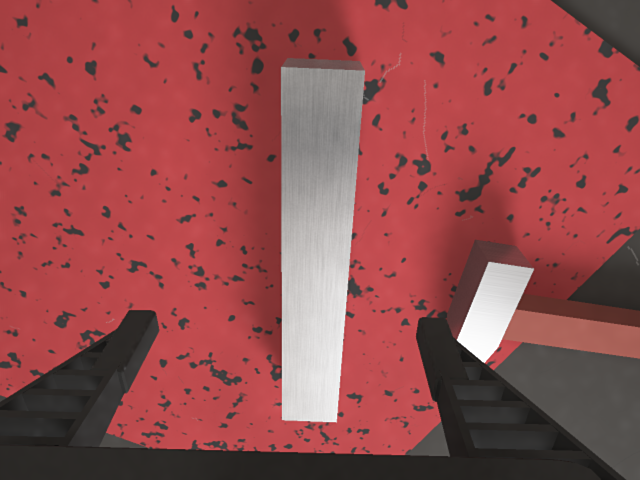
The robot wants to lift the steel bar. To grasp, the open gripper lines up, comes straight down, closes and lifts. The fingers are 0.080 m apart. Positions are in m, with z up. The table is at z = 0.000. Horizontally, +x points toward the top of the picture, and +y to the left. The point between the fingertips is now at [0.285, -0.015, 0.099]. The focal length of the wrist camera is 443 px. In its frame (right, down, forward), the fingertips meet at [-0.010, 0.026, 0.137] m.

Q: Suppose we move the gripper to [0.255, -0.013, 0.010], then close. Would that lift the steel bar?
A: Yes.
